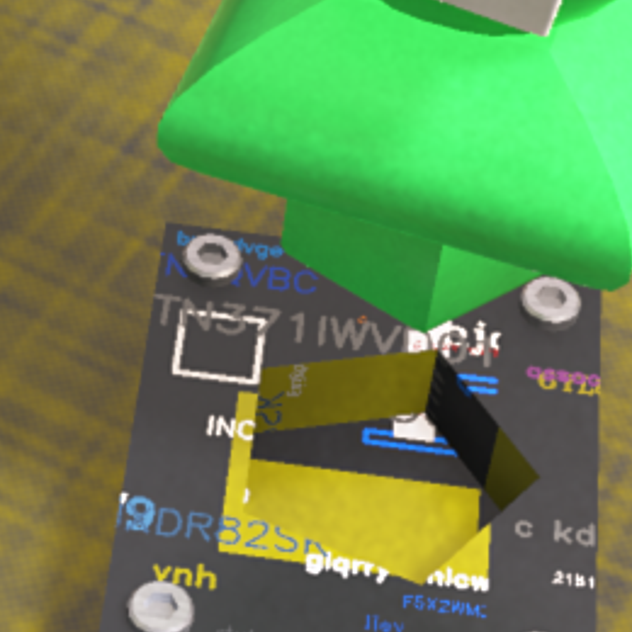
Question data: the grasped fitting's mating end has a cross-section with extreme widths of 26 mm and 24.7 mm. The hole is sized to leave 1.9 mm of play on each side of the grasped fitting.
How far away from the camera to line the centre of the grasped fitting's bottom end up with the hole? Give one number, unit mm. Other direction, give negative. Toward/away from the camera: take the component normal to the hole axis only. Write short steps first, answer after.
Tip at (418, 229), hole at (380, 455)
Gap along the axis ≈ 29.9 mm
Pushed straight in, it lands at (380, 431)
Its miss has a component of 23.9 px farther from the camera
Scale that way ≈ 7.67 px/mm
Offset = 23.9 / 7.67 = 3.1 mm
Answer: -3.1

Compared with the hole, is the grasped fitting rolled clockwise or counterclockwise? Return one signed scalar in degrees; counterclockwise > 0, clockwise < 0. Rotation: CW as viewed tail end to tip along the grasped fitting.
-13

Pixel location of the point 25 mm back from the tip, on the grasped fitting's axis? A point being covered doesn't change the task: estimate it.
(455, 32)

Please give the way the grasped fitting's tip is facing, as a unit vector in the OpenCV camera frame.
[-0.03, 0.68, 0.74]

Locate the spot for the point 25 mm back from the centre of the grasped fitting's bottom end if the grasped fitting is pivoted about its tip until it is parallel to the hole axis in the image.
(455, 32)

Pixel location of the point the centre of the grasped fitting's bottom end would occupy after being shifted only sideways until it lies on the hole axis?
(418, 254)
